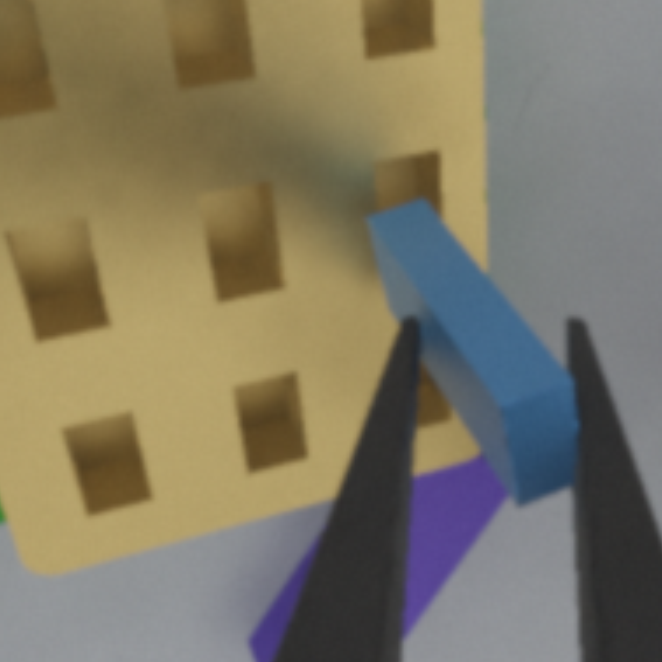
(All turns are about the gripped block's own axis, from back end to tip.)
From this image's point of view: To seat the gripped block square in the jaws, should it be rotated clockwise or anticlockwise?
clockwise
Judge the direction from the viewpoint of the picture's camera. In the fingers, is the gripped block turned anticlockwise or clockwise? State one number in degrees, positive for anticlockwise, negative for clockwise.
9
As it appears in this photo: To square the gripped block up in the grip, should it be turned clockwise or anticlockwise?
clockwise
